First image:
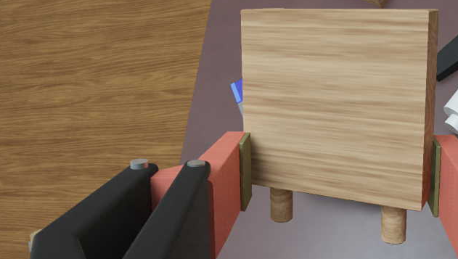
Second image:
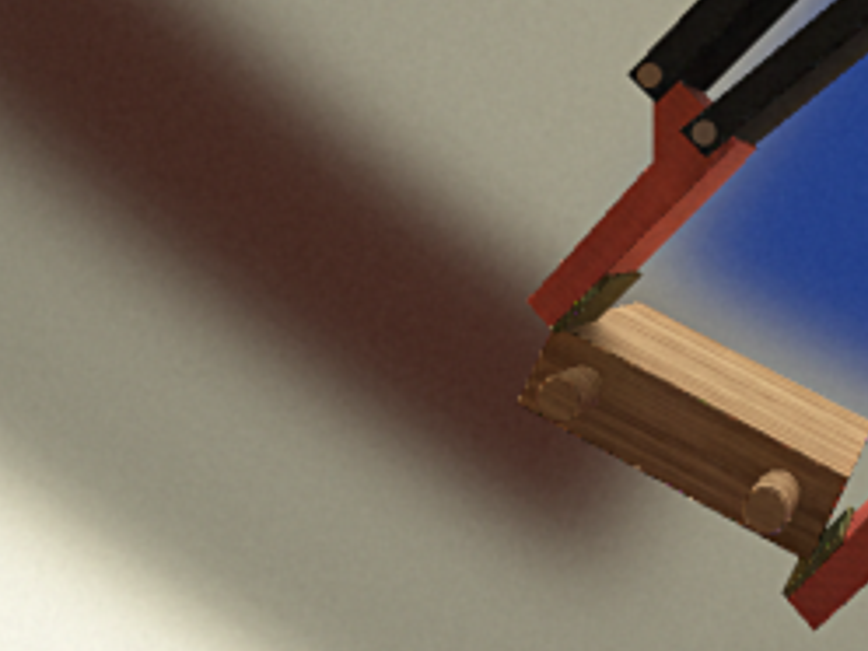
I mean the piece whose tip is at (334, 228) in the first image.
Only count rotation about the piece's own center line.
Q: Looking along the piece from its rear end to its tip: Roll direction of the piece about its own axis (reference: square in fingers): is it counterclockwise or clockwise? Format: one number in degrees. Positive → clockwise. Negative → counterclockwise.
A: 20.1
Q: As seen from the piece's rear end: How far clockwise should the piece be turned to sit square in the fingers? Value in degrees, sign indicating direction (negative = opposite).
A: -20.1
